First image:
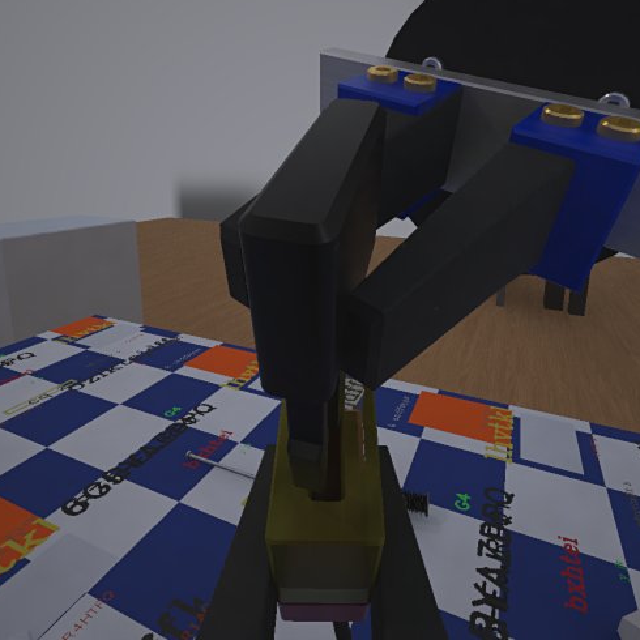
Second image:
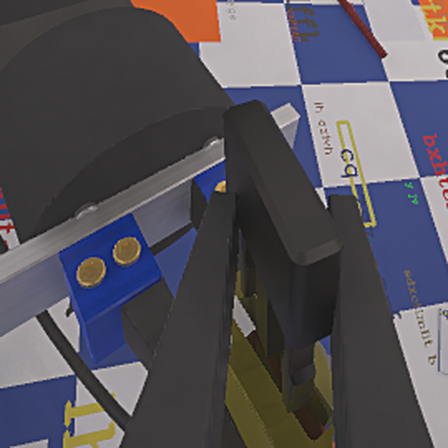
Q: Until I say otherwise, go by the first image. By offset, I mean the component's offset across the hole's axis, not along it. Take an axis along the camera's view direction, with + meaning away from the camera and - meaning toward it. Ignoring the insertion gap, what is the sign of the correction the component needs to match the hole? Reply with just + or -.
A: +
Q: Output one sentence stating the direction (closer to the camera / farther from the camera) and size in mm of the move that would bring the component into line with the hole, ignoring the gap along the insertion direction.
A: Move it 1.9 mm farther from the camera.
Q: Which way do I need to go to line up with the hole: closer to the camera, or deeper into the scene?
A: Deeper into the scene.
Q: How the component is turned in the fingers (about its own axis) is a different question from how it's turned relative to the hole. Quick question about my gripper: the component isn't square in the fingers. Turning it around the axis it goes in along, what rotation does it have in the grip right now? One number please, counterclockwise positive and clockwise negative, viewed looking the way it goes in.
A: 25°
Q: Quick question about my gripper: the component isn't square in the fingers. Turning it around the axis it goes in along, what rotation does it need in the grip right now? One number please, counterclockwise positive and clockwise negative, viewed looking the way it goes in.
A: -25°
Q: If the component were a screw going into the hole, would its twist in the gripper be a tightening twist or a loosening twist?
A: It would be a loosening twist of 25 degrees.
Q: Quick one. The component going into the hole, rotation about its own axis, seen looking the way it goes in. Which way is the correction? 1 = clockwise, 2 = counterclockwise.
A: 2
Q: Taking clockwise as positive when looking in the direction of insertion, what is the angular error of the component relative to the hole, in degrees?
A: 13°
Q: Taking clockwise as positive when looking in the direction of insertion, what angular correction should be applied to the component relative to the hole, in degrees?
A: -13°
